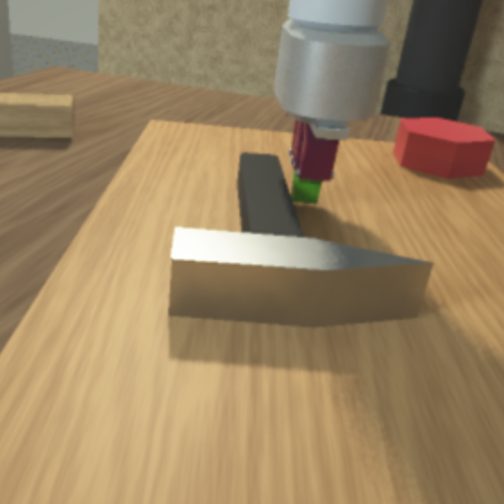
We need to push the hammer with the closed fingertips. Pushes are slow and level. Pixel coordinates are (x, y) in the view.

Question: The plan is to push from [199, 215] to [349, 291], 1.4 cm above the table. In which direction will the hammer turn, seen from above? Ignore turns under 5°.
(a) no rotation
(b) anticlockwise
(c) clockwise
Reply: c
